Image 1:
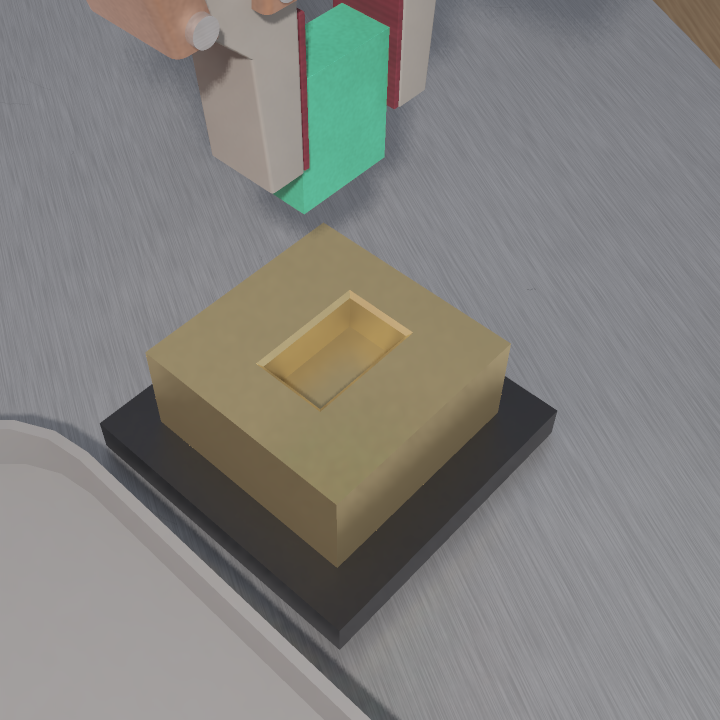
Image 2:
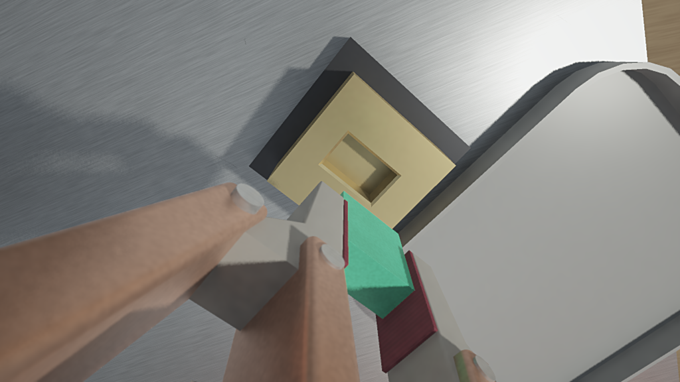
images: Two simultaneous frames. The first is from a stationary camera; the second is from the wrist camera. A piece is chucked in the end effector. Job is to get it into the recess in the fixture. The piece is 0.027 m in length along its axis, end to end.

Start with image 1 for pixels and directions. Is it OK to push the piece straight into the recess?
Yes. It's lined up and straight, so slide it straight in.

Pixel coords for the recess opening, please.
x=335, y=347

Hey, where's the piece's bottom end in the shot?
x=323, y=171

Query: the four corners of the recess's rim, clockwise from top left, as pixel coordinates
x=263, y=363, x=349, y=294, x=406, y=332, x=320, y=406

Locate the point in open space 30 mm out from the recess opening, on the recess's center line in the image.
x=334, y=247

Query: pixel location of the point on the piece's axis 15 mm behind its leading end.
x=322, y=103

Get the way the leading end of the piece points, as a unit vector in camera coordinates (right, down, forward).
[-0.01, 0.64, 0.77]

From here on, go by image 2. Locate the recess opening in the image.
x=360, y=170

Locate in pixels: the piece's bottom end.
x=359, y=225

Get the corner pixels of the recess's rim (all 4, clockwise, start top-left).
x=348, y=134, x=397, y=175, x=371, y=203, x=321, y=164

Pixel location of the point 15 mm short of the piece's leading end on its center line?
x=361, y=251

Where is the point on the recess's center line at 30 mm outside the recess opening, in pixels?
x=363, y=197

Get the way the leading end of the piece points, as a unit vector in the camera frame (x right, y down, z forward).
[0.02, -0.36, 0.93]

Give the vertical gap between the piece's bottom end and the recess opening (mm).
47.1

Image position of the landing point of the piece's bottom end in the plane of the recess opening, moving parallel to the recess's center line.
x=355, y=174

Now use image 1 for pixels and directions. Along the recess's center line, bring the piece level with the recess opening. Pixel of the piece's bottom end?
x=327, y=341
